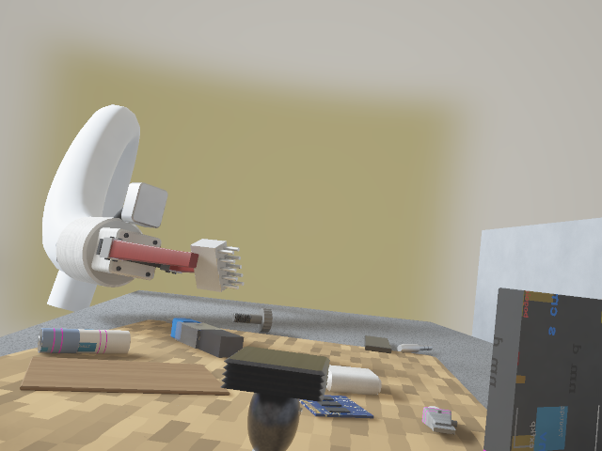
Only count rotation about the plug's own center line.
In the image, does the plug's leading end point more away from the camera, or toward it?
toward
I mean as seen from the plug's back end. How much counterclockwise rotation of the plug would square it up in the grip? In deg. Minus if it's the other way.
31
